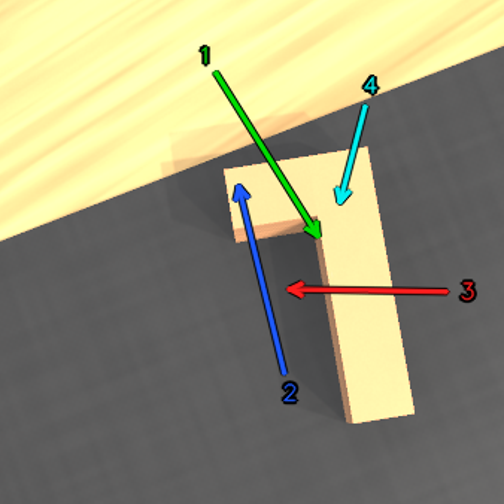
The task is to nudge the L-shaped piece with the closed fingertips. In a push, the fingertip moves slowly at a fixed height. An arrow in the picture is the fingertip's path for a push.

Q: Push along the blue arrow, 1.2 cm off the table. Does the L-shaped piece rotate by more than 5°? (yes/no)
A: yes
